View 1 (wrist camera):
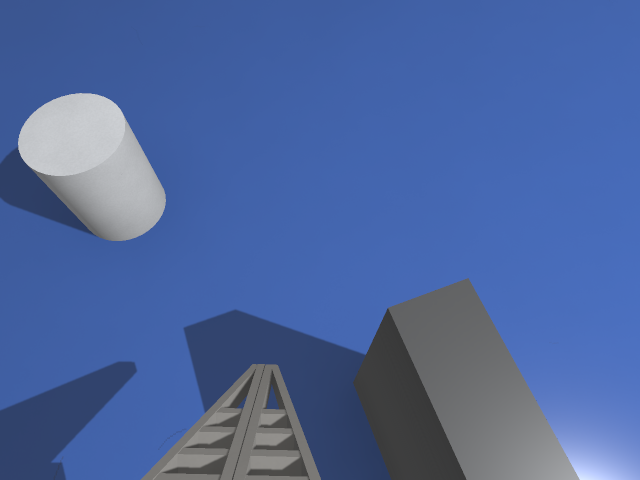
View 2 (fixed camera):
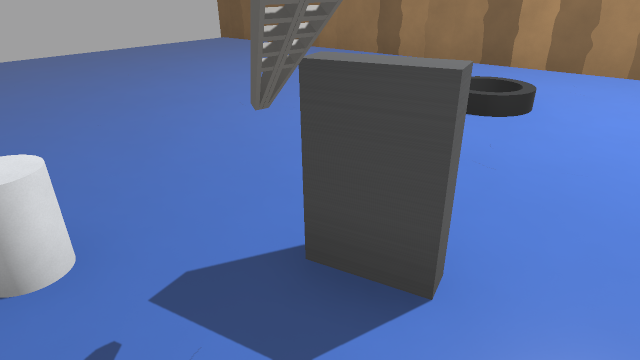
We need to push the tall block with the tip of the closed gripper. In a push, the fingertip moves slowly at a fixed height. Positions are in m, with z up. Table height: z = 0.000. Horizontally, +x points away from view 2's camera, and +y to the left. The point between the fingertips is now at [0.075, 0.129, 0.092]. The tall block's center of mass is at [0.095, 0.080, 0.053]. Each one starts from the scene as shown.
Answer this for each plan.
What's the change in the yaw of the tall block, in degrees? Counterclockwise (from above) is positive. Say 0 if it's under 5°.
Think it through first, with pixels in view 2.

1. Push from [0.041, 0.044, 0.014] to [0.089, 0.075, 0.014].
Center of mass: [376, 175]
Path: [480, 322] to [383, 250]
The line of the push goes through the center of mass.
The fingertip meets that side 62° from head-on, so it slides along it, and the force ends up right of the center of mass.
That turns it counterclockwise.
Answer: 17

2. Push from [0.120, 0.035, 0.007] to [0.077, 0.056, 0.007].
Center of mass: [376, 175]
Path: [446, 229] to [426, 279]
Looking along the push, its line passes 0.029 m left of the center of mass.
Pushing on the left turns it clockwise.
Answer: -28
